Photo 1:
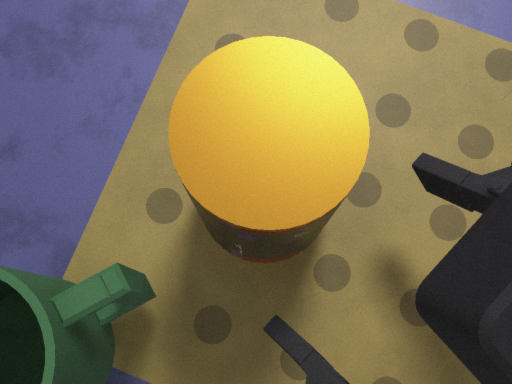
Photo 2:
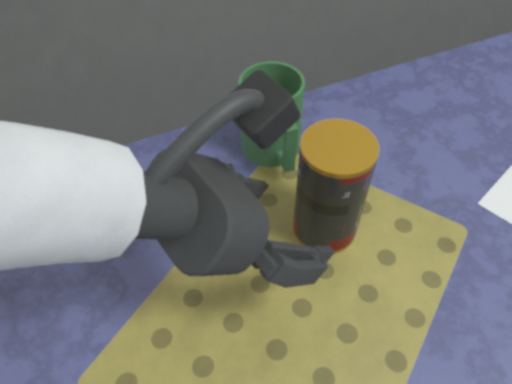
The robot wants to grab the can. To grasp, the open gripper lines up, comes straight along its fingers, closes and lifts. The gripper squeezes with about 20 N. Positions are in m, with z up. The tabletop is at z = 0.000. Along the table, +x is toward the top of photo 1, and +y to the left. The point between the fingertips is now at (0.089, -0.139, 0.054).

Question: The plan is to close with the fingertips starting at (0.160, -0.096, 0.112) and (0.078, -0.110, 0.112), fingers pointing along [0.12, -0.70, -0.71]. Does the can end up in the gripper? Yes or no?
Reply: Yes
